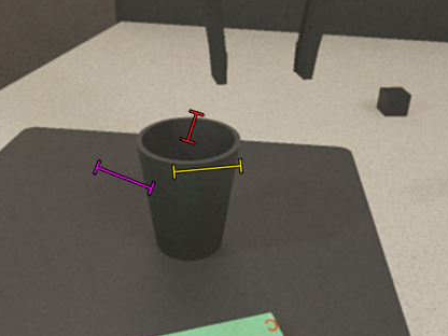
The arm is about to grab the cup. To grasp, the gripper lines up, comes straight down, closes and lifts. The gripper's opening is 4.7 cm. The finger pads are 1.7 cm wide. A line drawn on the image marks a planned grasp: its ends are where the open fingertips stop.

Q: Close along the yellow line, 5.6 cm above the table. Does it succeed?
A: Yes
